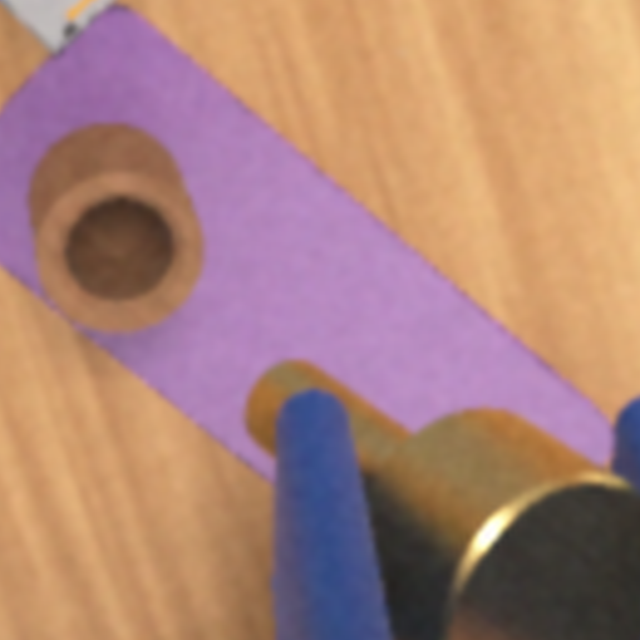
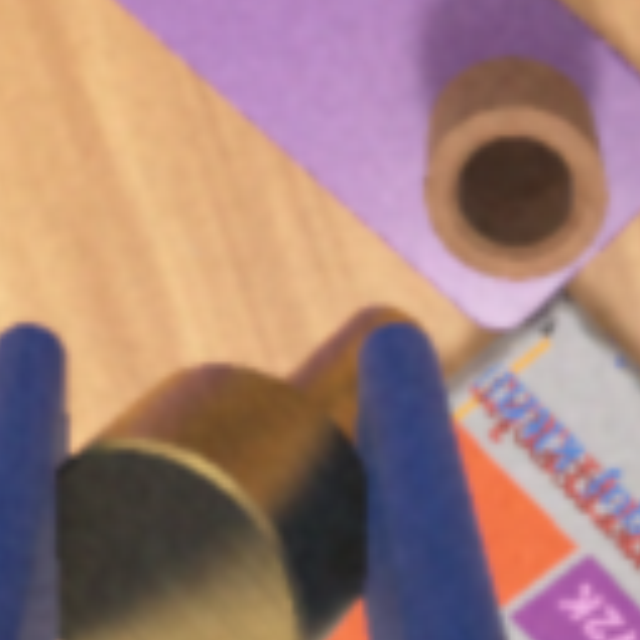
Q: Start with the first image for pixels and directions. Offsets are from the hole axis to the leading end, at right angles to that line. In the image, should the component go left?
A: Yes
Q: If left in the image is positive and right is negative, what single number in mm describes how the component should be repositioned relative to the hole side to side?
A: +10.4 mm
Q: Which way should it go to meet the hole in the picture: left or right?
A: Left
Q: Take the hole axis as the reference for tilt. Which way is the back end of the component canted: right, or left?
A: It's canted right.
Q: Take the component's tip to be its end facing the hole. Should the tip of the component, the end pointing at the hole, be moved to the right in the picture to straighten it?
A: Yes
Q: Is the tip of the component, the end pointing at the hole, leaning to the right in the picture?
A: No
